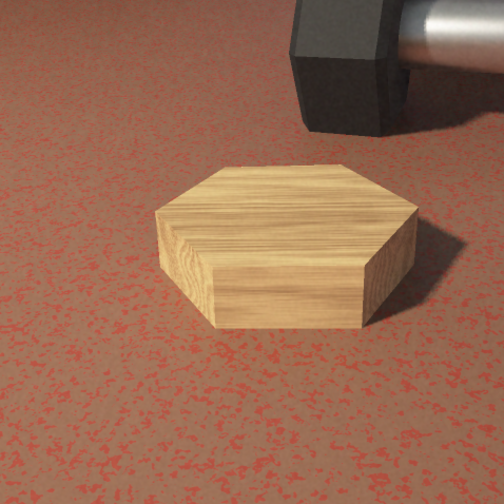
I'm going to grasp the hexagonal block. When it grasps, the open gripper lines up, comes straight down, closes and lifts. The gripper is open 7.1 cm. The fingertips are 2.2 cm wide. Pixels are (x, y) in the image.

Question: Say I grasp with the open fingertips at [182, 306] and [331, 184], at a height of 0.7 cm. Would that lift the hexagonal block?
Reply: Yes
